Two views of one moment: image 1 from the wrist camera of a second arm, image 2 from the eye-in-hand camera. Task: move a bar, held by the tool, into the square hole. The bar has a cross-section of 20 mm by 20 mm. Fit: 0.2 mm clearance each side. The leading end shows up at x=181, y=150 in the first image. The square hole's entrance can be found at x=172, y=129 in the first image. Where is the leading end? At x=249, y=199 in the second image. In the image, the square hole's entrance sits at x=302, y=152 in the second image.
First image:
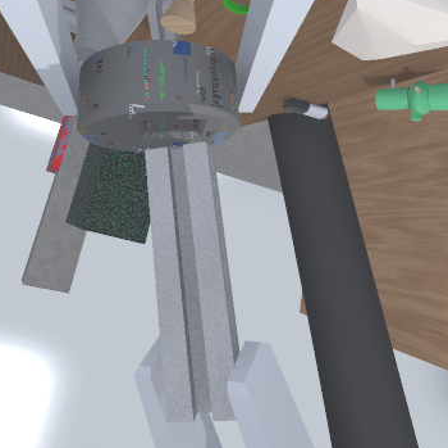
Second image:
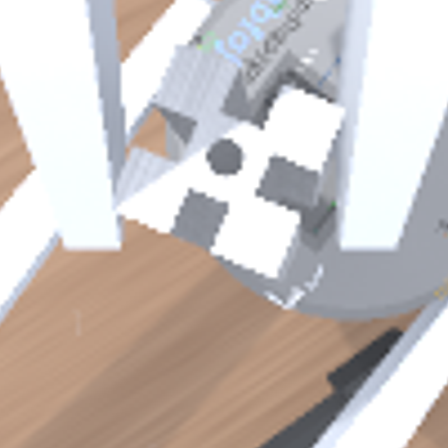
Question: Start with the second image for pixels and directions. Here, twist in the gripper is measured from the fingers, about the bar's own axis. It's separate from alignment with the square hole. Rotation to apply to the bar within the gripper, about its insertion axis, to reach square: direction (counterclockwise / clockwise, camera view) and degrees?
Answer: counterclockwise, 23°

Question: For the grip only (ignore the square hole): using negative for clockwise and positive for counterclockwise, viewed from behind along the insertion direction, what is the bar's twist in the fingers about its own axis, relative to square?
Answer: -23°
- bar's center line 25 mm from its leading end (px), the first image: x=189, y=227

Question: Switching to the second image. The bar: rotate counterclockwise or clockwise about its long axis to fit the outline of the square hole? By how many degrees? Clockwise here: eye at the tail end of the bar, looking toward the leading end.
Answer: 14° clockwise
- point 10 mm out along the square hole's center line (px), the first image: x=172, y=155

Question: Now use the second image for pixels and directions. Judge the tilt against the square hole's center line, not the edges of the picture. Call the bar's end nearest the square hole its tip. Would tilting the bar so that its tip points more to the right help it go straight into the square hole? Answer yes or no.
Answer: no

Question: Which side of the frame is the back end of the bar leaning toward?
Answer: Left
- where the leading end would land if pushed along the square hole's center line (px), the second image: x=249, y=198
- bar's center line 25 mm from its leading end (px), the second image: x=243, y=189

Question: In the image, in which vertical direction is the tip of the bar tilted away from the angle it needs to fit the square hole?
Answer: Down

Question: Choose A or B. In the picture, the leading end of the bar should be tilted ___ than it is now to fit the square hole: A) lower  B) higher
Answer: B
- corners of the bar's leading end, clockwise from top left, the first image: x=144, y=150, x=206, y=141, x=213, y=151, x=159, y=159
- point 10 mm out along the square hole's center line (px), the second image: x=304, y=151
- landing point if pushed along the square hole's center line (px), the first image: x=180, y=120
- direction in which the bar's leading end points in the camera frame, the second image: [0.05, 0.08, 1.00]

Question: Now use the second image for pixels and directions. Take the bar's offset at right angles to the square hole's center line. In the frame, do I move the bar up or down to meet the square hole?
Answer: up

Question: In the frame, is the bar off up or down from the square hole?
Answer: down
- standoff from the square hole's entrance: 10.9 mm

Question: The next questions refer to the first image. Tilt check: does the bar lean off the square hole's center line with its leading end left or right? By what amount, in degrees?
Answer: 4° left

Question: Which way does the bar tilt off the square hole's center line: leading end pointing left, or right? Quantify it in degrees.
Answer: 4° left
